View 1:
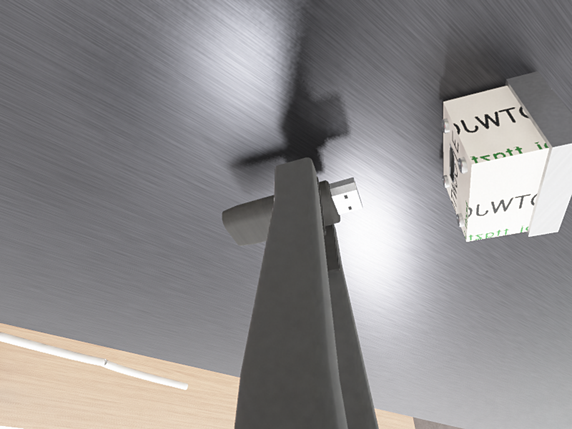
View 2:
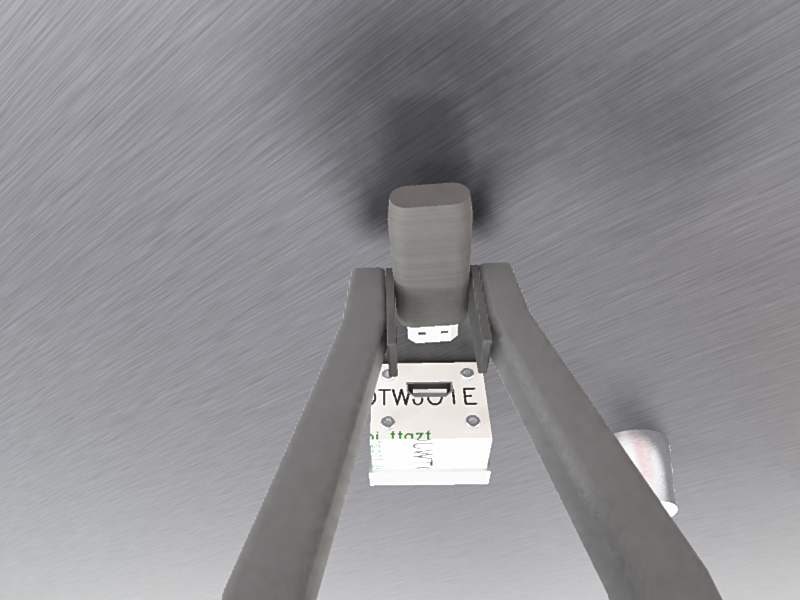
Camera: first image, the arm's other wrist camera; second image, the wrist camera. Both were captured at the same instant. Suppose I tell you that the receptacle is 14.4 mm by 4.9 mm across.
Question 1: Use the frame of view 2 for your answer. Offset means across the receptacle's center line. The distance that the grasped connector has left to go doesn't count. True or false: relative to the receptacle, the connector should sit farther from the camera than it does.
True

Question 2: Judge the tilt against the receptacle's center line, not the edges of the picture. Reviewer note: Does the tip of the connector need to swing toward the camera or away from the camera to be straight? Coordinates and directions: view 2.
The tip needs to swing 2° toward the camera.

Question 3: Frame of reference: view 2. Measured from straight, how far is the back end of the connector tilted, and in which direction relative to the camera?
2°, toward the camera

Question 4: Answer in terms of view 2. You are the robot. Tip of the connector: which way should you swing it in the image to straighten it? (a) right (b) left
b
